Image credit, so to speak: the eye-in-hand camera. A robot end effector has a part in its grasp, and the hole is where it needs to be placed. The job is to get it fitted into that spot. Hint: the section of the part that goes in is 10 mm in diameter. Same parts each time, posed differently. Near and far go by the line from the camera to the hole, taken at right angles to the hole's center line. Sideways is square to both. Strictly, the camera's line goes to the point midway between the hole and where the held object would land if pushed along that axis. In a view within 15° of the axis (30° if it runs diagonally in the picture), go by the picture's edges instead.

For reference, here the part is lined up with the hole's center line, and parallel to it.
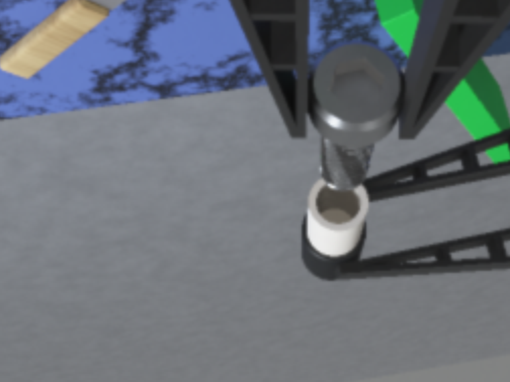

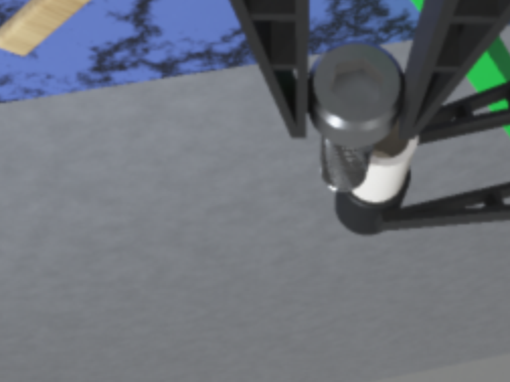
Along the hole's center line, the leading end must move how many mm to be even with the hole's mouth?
0 mm

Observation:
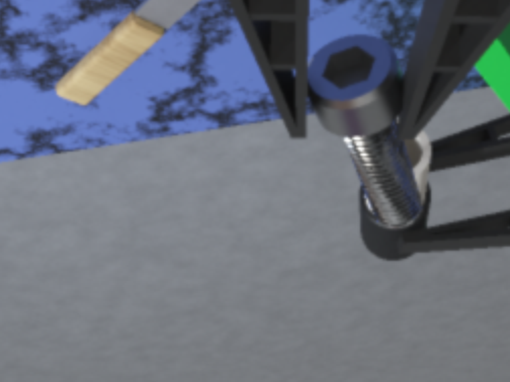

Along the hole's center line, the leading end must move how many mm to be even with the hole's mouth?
4 mm

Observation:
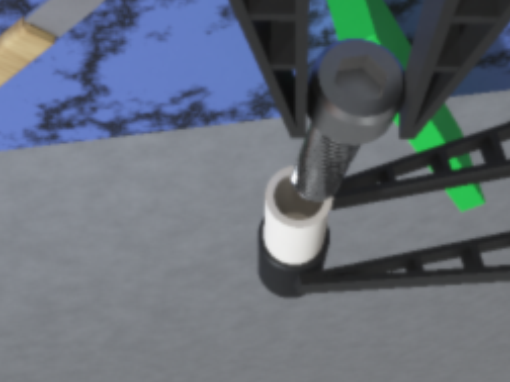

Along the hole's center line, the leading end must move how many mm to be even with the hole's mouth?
3 mm

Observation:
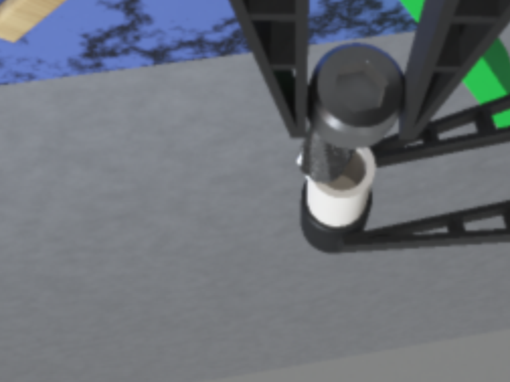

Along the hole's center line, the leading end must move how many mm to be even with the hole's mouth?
3 mm

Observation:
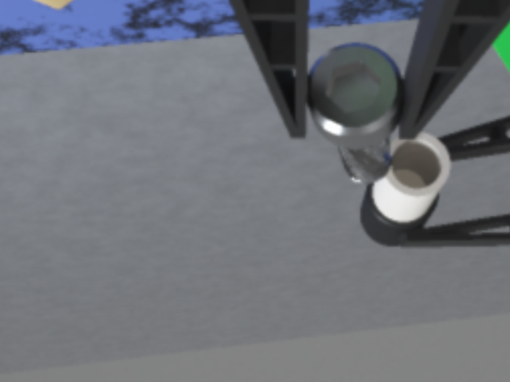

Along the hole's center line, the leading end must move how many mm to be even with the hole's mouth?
1 mm

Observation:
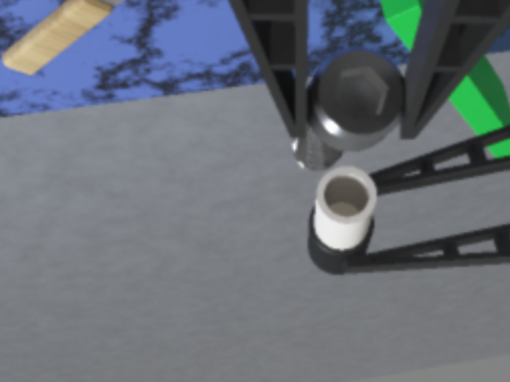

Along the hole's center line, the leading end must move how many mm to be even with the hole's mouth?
24 mm

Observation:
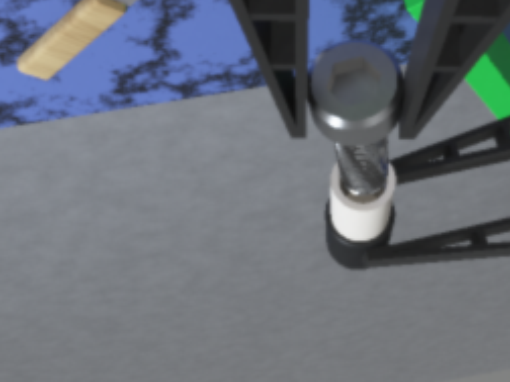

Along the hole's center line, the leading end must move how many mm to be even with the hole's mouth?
9 mm
